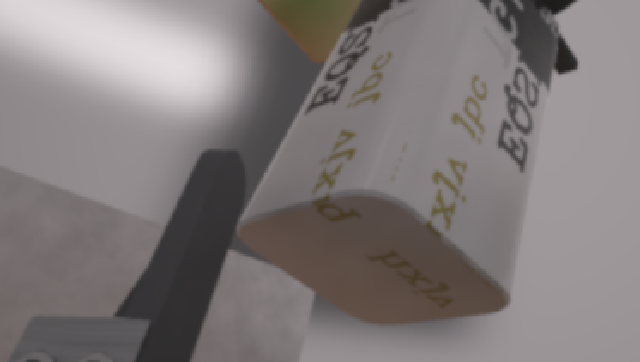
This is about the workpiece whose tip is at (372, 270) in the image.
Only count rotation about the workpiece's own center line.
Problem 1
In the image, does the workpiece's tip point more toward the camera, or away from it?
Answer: toward
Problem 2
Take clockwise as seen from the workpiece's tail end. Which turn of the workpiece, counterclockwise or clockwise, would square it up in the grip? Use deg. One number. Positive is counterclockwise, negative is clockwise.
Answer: 3
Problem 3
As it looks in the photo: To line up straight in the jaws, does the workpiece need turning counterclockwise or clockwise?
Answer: clockwise
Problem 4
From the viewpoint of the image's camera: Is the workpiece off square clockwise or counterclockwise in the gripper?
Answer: counterclockwise
